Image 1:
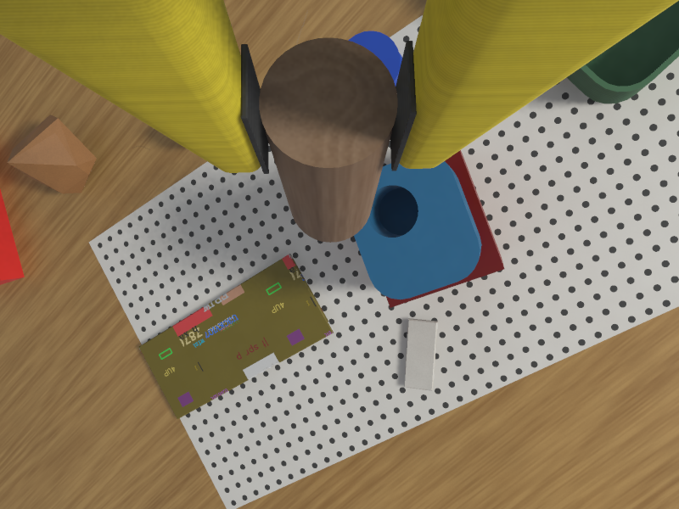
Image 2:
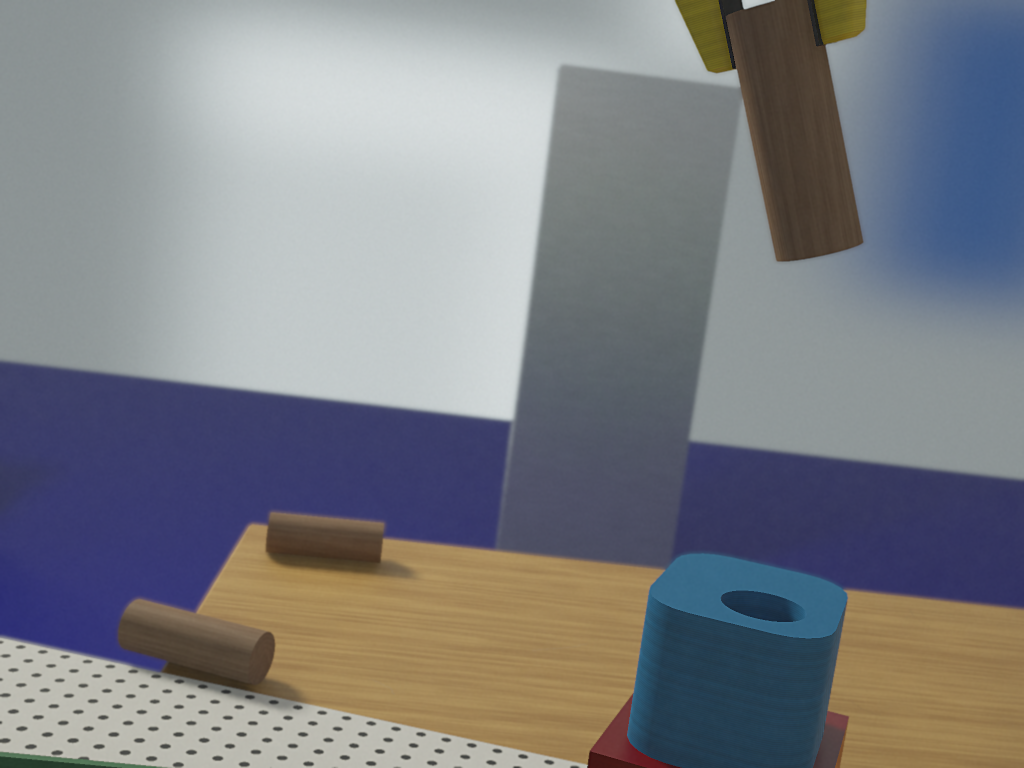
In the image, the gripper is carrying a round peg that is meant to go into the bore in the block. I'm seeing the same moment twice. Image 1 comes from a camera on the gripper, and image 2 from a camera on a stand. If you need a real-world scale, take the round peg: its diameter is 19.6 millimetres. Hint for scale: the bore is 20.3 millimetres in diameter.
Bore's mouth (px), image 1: (392, 211)
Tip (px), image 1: (331, 202)
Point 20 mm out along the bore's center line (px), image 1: (382, 211)
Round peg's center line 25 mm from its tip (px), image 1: (330, 169)
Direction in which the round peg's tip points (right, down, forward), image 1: [-0.01, 0.16, 0.99]
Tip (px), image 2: (819, 251)
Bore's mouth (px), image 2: (763, 605)
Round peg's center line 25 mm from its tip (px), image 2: (797, 141)
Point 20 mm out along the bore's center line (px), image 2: (776, 525)
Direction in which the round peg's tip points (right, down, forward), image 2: [0.24, 0.96, 0.17]
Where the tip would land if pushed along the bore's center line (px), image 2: (759, 607)
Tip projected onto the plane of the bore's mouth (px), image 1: (391, 206)
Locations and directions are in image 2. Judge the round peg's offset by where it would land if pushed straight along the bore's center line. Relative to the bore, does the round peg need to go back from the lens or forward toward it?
Back from the lens, 1.7 mm.
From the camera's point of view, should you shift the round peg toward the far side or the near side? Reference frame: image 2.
The far side
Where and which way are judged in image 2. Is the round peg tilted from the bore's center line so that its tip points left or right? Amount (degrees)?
20 deg right
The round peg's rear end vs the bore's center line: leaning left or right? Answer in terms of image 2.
Left
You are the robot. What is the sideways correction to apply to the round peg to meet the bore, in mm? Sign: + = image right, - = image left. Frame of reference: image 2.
+0.8 mm
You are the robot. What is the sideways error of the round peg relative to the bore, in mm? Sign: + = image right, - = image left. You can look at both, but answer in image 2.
-0.8 mm
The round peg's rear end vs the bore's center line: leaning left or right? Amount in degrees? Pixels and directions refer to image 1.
15 deg right
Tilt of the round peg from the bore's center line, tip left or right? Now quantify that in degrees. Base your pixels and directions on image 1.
15 deg left
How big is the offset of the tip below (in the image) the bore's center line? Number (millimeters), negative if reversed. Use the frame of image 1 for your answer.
-1.8
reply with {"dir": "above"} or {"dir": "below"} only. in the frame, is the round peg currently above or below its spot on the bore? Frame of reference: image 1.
{"dir": "above"}
